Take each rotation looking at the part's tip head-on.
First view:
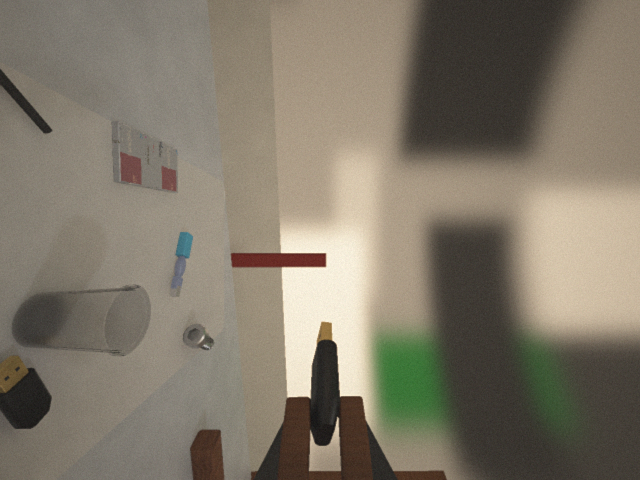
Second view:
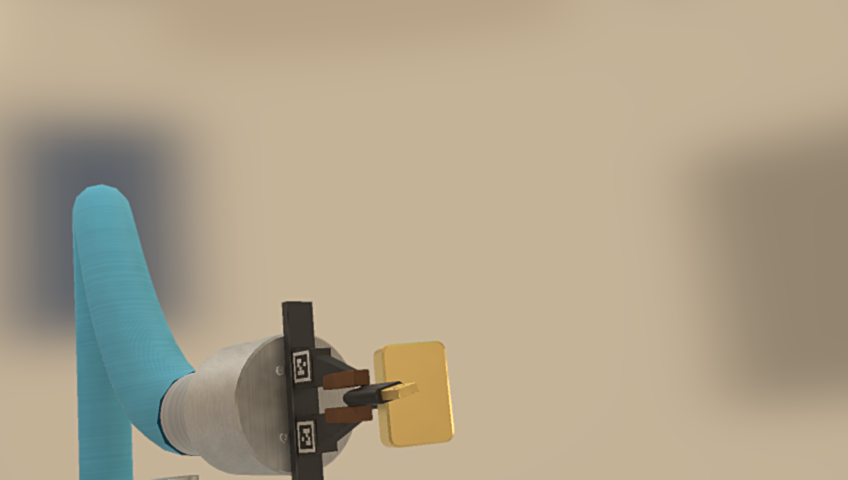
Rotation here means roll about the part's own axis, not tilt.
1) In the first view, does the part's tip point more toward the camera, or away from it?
Away

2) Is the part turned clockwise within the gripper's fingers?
No

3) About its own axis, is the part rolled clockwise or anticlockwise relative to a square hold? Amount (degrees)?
Anticlockwise, 11°

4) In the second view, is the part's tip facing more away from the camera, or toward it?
Toward
